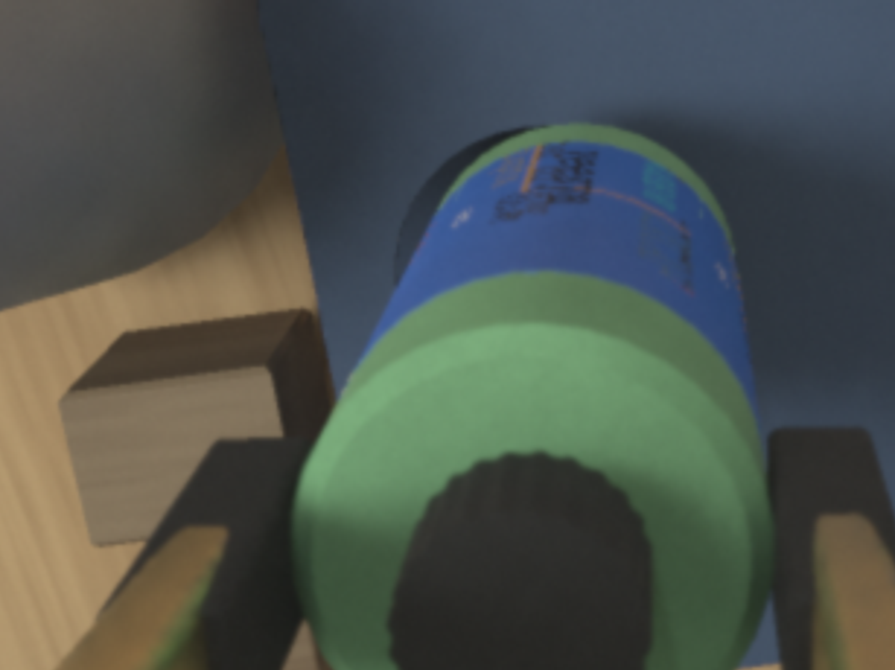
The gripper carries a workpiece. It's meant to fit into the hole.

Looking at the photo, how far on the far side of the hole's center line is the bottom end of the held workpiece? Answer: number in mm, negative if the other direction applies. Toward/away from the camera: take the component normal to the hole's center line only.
-5
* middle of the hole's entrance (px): x=547, y=275
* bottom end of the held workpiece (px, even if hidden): x=581, y=273
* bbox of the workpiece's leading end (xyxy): [441, 136, 720, 404]
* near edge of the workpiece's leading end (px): x=608, y=139
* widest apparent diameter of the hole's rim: 305 px
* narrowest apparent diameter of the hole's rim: 290 px
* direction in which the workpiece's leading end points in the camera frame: [-0.01, -0.24, 0.97]
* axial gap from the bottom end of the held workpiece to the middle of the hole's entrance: 12 mm
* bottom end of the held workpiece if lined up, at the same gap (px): x=540, y=302
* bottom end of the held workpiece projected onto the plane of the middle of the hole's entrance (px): x=585, y=247
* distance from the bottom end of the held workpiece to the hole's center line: 6 mm
